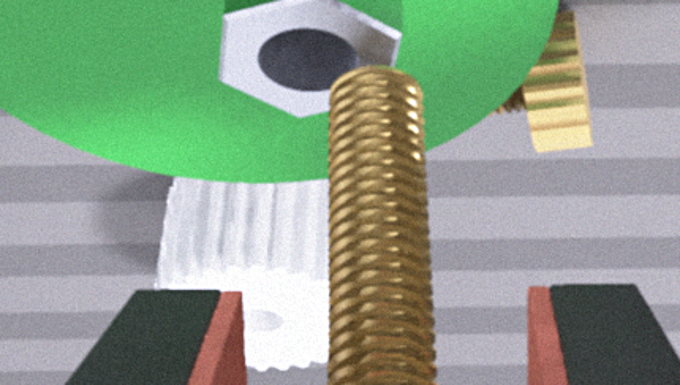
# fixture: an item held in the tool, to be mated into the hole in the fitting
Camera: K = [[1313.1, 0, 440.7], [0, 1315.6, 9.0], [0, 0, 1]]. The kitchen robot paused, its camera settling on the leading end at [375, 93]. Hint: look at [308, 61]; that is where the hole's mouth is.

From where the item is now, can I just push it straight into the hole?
No. Tilt the item's back end 2 degrees left, pivoting on its leading end. Shift the item 5.7 mm left and 2.0 mm closer to the camera. Then guide it straight in.
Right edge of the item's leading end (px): [421, 93]
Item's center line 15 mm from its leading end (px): [379, 250]
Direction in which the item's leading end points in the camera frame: [-0.05, -0.75, 0.66]
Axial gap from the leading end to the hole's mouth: 1.5 mm
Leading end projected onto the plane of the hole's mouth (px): [376, 79]
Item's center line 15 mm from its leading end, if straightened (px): [371, 251]
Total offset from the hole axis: 6.0 mm
